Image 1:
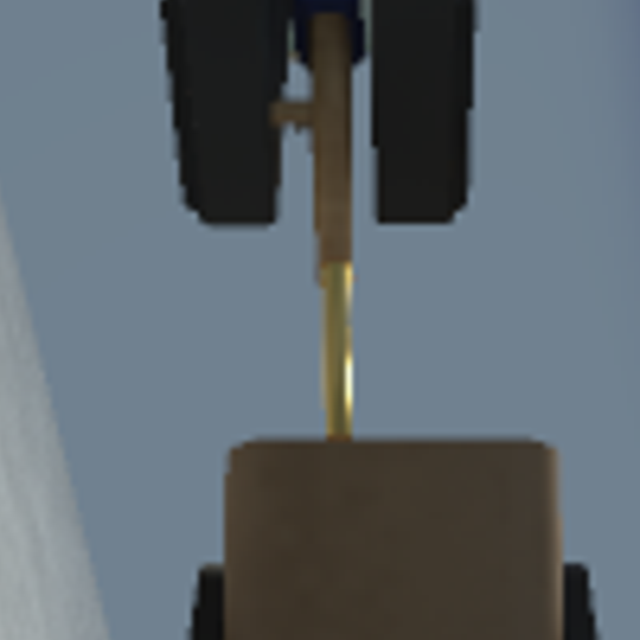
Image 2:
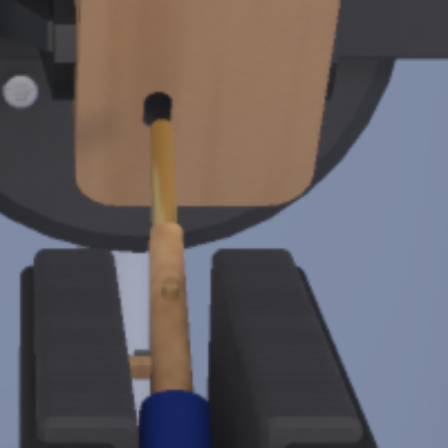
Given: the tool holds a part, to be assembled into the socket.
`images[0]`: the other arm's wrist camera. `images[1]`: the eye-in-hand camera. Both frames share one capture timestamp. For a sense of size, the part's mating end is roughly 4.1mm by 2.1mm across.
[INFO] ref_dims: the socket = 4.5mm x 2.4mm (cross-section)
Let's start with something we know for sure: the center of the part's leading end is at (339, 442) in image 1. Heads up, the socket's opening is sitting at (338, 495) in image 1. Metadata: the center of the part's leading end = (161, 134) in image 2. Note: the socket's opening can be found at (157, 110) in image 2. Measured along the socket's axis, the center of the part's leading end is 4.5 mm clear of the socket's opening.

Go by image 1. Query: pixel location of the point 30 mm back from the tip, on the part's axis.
(330, 73)
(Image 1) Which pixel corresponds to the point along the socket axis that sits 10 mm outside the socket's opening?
(339, 368)
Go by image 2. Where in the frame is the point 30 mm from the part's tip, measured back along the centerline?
(171, 399)
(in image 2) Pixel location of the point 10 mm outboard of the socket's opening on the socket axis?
(163, 185)
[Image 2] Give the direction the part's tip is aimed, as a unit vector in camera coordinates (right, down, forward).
[0.03, -0.68, 0.73]
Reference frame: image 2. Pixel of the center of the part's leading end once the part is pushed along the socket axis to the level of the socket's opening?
(158, 101)
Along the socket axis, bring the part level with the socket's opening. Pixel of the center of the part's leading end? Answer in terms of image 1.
(339, 500)
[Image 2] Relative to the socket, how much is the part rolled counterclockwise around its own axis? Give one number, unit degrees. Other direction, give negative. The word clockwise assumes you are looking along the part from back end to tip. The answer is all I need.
0
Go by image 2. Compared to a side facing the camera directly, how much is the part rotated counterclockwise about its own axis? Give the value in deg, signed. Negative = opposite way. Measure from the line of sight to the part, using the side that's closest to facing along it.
-5
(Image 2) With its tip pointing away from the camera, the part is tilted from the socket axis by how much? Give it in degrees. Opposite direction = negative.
-1
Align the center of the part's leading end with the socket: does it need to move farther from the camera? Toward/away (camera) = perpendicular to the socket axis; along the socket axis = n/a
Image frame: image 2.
yes
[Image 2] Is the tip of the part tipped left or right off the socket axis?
right
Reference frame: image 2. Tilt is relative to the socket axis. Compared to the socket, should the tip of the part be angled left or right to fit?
Left.
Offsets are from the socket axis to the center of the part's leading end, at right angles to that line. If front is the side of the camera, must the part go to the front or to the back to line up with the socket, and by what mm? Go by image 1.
To the front, 1.2 mm.
